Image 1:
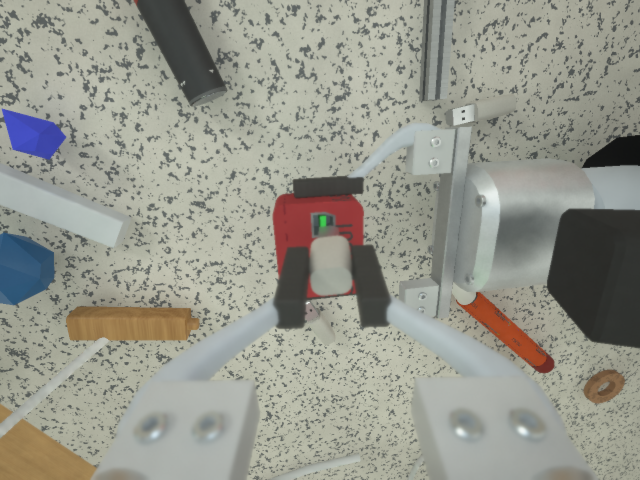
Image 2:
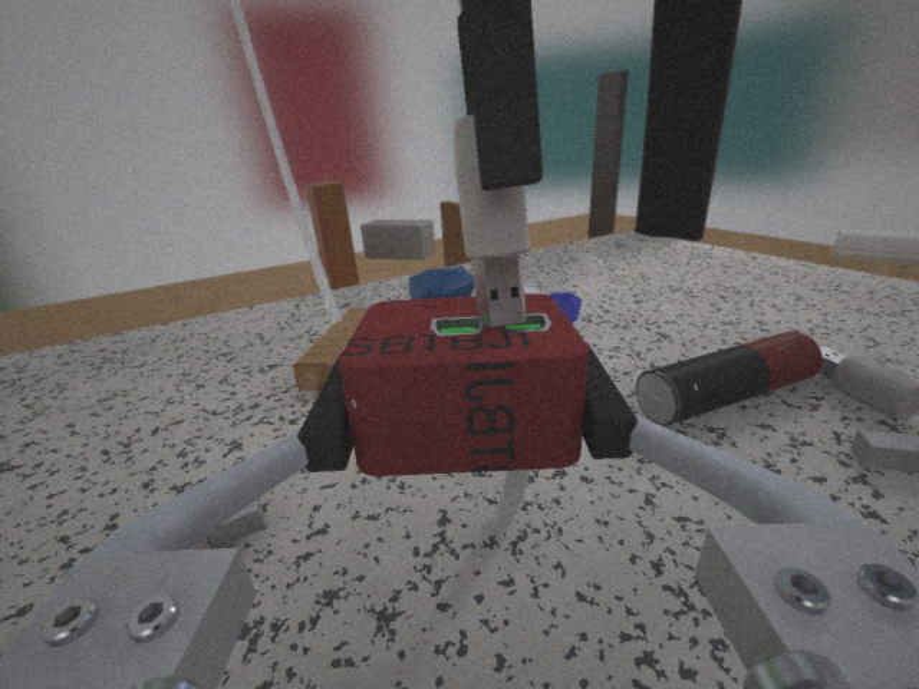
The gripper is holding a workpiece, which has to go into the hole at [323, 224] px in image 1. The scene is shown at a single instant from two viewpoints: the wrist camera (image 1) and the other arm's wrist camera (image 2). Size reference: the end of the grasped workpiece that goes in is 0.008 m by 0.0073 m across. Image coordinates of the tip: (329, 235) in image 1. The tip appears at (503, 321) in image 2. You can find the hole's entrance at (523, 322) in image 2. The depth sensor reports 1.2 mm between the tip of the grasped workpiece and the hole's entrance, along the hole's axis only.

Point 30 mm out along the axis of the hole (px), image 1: (333, 255)
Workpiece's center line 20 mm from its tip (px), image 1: (330, 260)
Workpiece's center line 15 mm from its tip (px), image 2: (494, 236)
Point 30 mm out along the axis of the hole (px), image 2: (525, 144)
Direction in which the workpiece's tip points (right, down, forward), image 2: [0.13, 0.95, 0.28]
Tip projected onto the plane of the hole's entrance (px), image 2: (503, 327)
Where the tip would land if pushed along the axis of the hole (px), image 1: (329, 234)
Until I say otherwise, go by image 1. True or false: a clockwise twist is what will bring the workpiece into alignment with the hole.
True
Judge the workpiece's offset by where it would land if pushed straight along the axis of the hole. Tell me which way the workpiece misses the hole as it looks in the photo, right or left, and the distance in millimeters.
Right, 1.0 millimeters
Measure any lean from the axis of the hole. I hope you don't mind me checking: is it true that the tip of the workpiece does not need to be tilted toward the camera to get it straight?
Yes
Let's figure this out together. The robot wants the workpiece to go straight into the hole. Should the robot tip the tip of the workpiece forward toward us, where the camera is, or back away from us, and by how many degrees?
Back away from us, 3 degrees.
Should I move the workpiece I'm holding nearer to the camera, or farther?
I should move it nearer.
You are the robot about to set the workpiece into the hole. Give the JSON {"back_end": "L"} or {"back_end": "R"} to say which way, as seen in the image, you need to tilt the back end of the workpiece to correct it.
{"back_end": "R"}
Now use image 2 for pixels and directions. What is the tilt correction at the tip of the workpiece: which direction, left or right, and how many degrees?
Left, 5°
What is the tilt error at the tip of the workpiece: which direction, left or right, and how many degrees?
Right, 5°
